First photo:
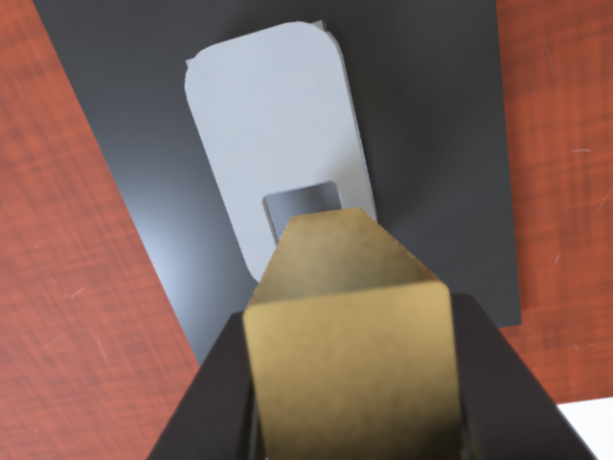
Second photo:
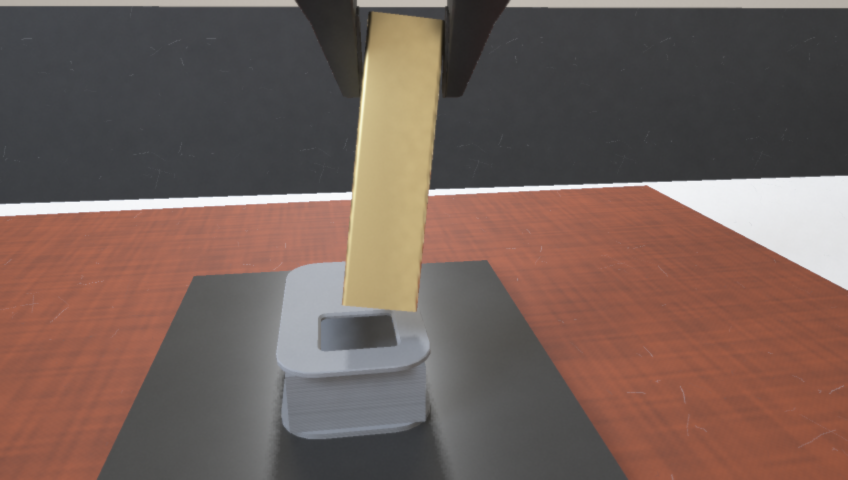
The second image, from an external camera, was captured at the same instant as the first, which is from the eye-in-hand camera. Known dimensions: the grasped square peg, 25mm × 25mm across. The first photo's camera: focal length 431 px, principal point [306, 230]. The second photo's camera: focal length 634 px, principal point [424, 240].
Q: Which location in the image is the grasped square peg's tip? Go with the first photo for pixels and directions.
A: [330, 247]
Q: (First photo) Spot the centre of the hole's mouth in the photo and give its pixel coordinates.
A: [307, 223]
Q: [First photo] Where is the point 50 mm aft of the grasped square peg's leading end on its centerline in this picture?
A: [337, 288]
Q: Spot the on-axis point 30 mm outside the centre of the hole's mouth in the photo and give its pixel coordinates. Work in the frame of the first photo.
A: [299, 262]
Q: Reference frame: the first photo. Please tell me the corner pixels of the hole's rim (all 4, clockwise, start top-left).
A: [263, 197], [334, 181], [351, 248], [283, 261]
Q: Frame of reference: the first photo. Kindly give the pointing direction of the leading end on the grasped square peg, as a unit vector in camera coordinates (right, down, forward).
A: [0.02, -0.15, 0.99]
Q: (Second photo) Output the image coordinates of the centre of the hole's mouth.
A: [357, 329]
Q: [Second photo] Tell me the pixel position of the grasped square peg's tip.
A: [379, 301]
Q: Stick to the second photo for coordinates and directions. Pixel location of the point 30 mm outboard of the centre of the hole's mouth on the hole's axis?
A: [355, 251]
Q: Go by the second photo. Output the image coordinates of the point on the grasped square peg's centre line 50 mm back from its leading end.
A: [393, 158]
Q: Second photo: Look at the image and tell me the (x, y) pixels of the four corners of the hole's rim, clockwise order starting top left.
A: [320, 314], [391, 310], [398, 344], [320, 350]
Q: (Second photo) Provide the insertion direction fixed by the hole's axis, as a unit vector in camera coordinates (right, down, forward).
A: [0.00, 0.94, 0.35]
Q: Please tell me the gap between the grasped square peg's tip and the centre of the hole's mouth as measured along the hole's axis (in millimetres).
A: 12.8 mm
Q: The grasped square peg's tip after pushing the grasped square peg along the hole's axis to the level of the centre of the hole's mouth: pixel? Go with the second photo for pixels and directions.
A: [380, 334]
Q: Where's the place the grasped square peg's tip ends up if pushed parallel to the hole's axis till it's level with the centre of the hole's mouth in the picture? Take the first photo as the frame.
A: [331, 231]
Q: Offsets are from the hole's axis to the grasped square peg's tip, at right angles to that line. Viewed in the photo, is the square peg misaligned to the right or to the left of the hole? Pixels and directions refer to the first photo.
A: Right
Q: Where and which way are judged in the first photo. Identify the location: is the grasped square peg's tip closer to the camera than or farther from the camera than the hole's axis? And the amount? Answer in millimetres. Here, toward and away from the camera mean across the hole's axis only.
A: farther, 1.9 mm
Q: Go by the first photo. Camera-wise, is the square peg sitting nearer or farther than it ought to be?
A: farther
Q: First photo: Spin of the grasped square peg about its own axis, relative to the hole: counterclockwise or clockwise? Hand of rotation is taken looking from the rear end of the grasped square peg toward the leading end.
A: clockwise
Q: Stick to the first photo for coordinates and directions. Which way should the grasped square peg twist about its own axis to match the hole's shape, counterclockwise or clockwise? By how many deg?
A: counterclockwise, 6°
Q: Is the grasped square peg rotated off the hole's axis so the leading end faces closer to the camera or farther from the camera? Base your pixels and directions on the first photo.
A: farther
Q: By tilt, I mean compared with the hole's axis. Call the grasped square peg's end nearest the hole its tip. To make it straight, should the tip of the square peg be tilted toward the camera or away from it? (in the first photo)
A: The tip should be tilted 17° toward the camera.
